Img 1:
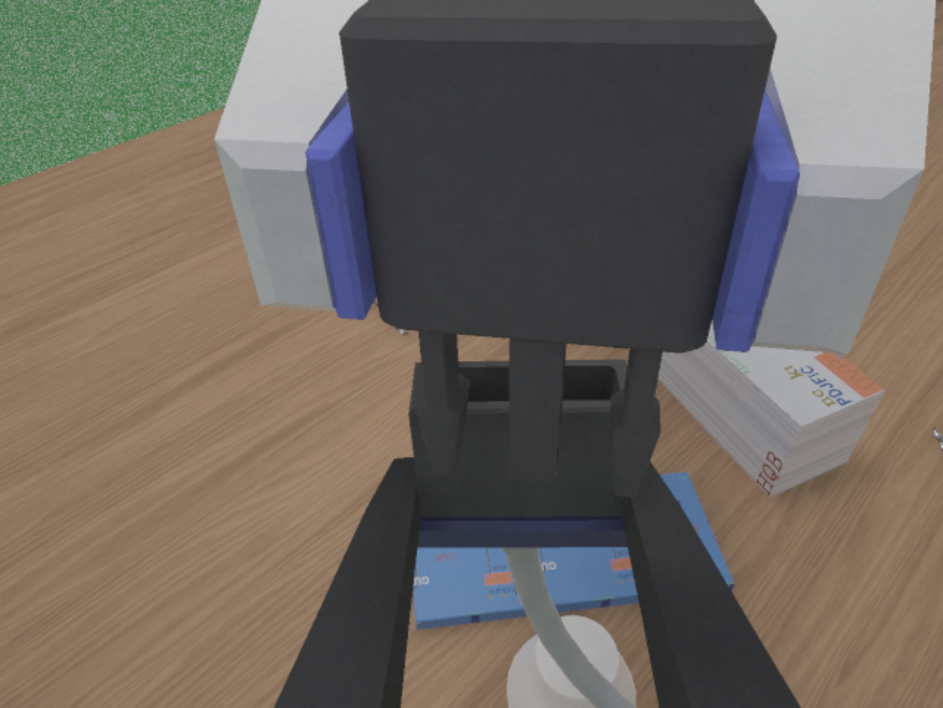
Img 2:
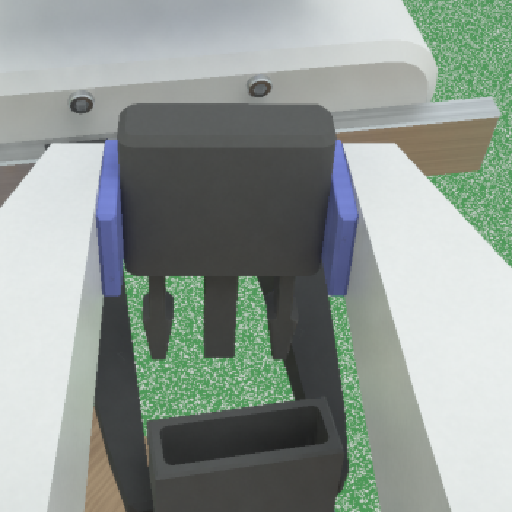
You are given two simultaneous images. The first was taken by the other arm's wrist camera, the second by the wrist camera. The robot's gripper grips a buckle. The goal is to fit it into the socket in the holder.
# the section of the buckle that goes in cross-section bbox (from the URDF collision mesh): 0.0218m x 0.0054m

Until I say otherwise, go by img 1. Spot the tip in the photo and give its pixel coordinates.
[534, 464]

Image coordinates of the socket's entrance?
[520, 383]

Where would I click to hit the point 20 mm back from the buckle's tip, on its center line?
[541, 295]

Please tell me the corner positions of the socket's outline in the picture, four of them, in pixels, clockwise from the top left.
[426, 367], [614, 365], [622, 400], [422, 402]

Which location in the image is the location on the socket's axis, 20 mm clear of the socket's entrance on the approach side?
[523, 230]

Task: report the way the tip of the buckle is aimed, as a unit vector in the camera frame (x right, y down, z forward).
[0.03, 0.78, 0.63]

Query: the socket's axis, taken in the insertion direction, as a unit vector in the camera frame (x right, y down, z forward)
[0.03, 0.77, 0.63]

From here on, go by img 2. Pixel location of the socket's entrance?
[244, 434]

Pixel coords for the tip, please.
[218, 344]

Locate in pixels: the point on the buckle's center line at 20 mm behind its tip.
[221, 247]

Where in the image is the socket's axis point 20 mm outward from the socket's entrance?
[250, 336]

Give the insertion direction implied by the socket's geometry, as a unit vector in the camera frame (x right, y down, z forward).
[0.00, 0.81, 0.59]

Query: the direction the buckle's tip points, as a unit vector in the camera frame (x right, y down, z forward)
[0.00, 0.81, 0.59]

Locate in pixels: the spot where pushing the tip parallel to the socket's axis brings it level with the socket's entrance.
[218, 353]

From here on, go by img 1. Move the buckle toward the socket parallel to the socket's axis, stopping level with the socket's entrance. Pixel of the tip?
[534, 477]

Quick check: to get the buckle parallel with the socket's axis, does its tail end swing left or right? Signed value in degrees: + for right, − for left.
0

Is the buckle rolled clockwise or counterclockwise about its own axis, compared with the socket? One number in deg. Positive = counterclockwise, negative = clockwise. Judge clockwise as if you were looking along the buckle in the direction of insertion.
-9

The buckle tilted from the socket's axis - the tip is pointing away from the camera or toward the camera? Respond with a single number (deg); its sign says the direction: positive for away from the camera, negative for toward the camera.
0

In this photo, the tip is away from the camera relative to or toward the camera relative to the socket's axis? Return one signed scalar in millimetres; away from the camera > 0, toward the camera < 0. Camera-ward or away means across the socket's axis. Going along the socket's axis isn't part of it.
-14.0

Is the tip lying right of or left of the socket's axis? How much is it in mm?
1.7 mm right

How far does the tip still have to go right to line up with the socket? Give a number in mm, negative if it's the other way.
-1.7
